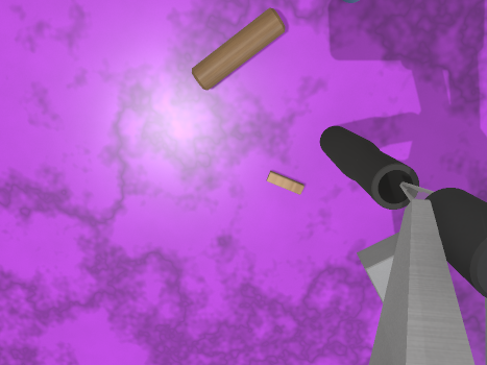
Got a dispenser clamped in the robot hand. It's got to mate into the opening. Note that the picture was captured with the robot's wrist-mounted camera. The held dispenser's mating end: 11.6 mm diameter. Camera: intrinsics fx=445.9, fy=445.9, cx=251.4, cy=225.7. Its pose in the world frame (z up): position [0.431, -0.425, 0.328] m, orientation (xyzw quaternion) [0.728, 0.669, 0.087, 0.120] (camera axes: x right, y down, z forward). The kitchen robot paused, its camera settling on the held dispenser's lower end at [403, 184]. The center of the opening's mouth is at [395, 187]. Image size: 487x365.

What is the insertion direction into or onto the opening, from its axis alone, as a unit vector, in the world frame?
[0.00, 0.00, -1.00]
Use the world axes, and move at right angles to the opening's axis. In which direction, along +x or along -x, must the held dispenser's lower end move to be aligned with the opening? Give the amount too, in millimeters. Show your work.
Move right ≈ -2.7 mm, along [0.09, 1.00, 0.00]
Move down in the image ≈ 0.9 mm, along [1.00, -0.09, 0.00]
x: -2.7 × 0.09 + 0.9 × 1.0 = 0.7 mm
Final answer: 0.7 mm +x
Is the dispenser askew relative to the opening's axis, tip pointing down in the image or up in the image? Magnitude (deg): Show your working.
Tip at [403, 184]
50 mm back along its center line: [456, 224]
If it were straight, that would be at [456, 222]
The difference has a component of 2.2 px down in the image
At about 3.55 px/mm, that's 2.2 / 3.55 = 0.6 mm
Its rear end leans asin(0.6 / 50) = 1° that way, so its tip points up in the image
Final answer: 1° up
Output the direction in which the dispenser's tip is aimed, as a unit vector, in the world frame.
[-0.01, 0.00, -1.00]
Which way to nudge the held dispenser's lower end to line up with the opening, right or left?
left
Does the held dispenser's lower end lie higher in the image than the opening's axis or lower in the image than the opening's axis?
higher
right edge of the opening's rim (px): [413, 187]
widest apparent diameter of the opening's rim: 36 px
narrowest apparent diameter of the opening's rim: 33 px
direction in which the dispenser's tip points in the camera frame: [0.03, -0.30, 0.95]
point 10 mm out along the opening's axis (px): [403, 192]
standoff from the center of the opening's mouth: 0.2 mm
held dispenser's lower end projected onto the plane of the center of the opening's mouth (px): [403, 184]
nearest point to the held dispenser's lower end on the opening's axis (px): [395, 187]
